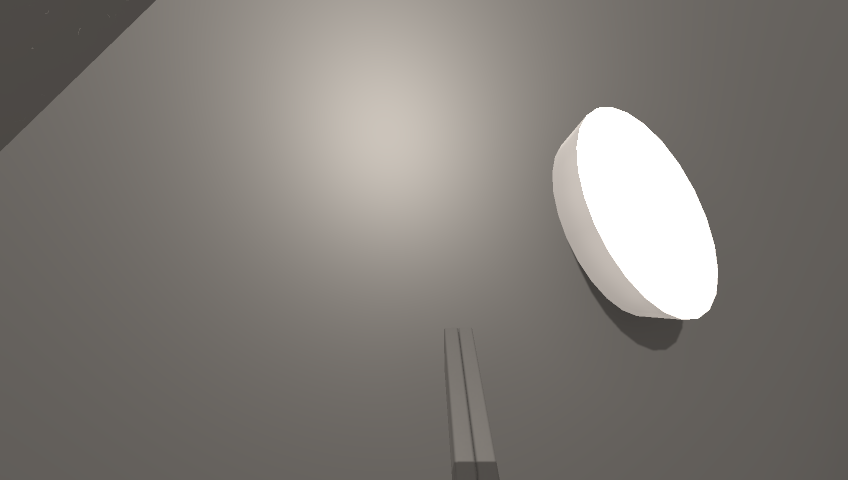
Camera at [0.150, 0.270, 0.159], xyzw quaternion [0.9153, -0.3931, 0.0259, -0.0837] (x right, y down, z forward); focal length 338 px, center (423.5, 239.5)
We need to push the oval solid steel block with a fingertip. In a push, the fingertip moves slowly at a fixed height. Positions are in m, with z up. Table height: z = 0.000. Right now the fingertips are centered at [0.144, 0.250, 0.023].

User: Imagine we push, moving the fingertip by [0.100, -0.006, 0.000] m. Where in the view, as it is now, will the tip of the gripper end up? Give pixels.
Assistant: [632, 178]

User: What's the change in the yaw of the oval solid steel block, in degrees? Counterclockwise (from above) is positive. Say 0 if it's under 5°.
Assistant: -28

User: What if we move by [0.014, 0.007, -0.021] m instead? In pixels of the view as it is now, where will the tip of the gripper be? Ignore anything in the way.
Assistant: [462, 306]

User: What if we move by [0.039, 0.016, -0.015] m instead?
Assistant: [487, 253]

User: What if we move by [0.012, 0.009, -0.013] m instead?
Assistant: [459, 306]

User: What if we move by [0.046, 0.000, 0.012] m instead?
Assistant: [545, 258]

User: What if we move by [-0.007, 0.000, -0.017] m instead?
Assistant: [443, 354]
